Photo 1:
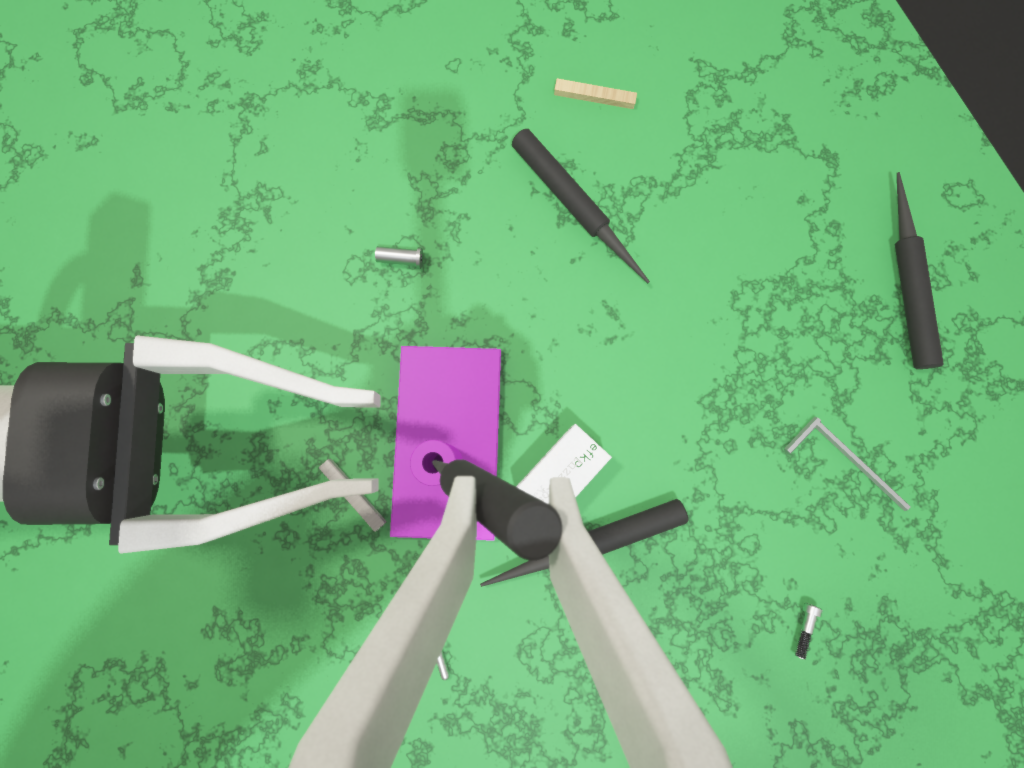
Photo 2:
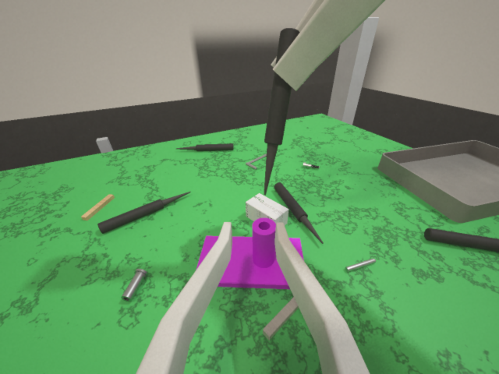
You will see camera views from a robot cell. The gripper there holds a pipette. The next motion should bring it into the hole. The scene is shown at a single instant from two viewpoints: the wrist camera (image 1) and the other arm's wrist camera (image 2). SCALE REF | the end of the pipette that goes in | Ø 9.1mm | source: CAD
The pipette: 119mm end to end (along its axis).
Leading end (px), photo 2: (264, 195)
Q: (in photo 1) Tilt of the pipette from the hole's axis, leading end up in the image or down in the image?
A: Up
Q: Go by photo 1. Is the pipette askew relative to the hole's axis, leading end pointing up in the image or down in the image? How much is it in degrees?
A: Up, 8°
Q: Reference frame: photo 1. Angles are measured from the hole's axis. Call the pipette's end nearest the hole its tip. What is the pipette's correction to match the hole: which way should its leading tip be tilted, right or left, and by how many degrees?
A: Right, 19 degrees
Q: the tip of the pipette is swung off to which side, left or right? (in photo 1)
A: left
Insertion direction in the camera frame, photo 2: [0.02, 0.82, 0.57]
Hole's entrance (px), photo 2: (264, 225)
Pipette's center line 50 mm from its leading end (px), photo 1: (463, 482)
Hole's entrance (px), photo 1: (432, 462)
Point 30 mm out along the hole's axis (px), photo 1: (423, 462)
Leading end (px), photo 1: (434, 462)
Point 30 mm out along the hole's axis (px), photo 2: (264, 199)
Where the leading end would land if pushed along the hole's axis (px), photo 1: (442, 462)
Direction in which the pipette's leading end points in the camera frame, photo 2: [-0.13, 0.95, 0.27]
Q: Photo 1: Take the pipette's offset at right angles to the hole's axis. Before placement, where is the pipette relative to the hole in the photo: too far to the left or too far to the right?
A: It's too far to the right.
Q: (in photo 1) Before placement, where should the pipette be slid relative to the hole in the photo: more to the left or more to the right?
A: It should be slid more to the left.
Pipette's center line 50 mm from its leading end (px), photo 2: (274, 134)
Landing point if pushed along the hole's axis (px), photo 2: (264, 222)
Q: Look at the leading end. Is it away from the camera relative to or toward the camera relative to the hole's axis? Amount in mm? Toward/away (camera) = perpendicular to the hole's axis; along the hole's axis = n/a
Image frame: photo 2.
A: Away, 4.7 mm
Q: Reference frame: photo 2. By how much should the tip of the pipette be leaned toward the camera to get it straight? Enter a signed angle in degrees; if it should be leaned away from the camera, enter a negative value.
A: -19°
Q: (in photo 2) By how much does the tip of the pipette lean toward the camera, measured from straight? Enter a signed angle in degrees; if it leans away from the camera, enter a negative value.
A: 19°
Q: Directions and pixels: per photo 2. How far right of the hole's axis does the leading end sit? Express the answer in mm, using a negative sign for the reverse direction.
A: -0.2
